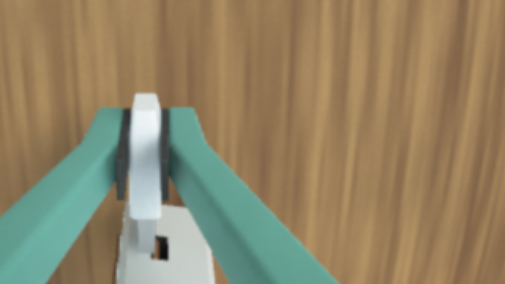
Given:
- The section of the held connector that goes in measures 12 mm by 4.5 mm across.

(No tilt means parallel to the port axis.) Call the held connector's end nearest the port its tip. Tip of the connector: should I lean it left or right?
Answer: Left.
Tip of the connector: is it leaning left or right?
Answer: Right.
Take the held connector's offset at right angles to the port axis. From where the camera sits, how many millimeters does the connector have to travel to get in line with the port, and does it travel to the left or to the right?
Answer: 4 mm, to the right
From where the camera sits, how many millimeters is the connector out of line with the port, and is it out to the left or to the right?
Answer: 4 mm, to the left
